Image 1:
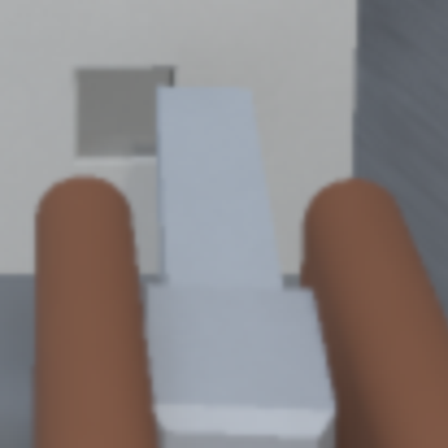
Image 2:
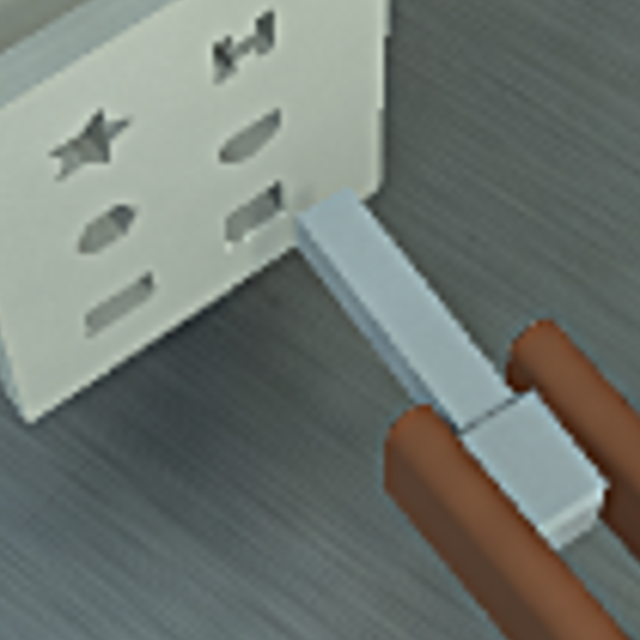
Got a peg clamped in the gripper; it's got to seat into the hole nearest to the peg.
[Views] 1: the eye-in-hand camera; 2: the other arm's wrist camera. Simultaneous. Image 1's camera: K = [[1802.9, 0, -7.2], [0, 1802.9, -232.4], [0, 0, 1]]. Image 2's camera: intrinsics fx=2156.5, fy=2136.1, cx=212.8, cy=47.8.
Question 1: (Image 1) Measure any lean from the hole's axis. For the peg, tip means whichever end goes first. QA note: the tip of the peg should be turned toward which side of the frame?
Left
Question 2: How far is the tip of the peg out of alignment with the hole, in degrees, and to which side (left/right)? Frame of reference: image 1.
2.8 degrees, right
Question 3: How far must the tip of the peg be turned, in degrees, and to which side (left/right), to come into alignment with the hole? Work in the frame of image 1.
2.8 degrees, left
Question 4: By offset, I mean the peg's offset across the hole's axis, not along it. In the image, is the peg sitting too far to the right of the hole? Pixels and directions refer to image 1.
Yes
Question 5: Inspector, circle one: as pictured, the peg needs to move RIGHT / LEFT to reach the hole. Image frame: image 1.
Left
